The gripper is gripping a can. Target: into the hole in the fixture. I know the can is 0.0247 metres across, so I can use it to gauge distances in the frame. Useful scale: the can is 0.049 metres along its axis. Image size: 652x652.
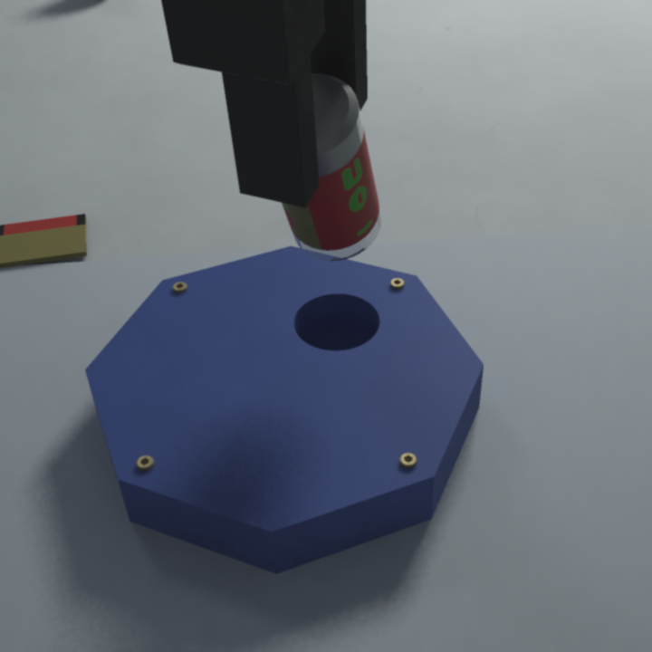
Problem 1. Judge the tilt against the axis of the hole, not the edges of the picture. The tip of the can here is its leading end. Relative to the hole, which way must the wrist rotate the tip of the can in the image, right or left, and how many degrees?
Left, 7.9 degrees

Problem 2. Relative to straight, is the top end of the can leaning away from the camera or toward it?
It leans 20.3 degrees toward the camera.

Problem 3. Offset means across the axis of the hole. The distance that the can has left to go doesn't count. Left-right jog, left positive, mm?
1 mm

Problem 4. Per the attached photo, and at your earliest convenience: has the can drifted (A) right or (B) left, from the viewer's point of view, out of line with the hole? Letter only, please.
A
